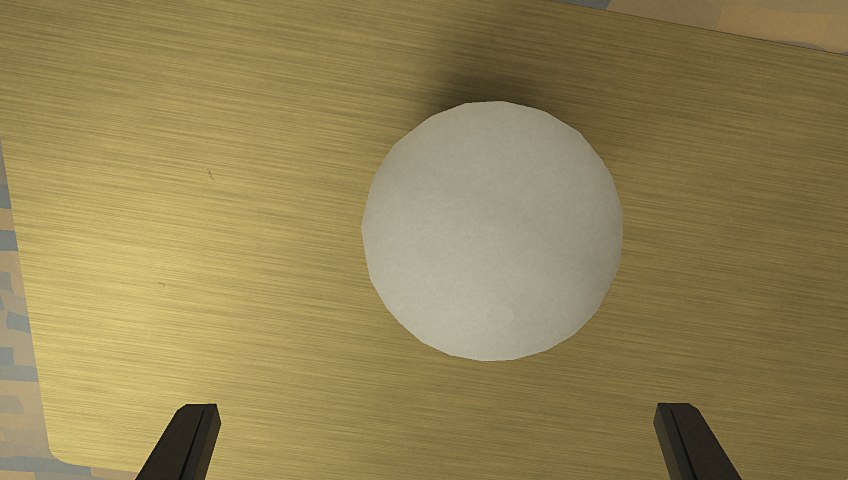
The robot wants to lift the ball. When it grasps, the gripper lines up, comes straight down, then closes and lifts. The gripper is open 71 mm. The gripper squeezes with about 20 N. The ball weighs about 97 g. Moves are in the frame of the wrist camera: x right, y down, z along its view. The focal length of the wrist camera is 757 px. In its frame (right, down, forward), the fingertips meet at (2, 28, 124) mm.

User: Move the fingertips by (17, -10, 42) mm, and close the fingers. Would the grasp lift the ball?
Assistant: No.

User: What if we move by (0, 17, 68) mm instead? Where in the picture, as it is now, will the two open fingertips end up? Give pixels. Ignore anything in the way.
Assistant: (291, 418) and (572, 418)

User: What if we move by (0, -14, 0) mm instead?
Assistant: (219, 329) and (654, 328)

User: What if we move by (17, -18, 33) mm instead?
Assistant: (342, 292) and (687, 290)

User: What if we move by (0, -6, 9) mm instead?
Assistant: (233, 368) and (637, 367)

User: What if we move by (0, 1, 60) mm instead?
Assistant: (286, 358) and (578, 358)

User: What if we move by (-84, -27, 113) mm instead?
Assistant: (47, 244) and (273, 243)

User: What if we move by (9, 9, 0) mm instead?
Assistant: (274, 464) and (709, 463)

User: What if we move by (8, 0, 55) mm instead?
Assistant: (315, 359) and (616, 358)
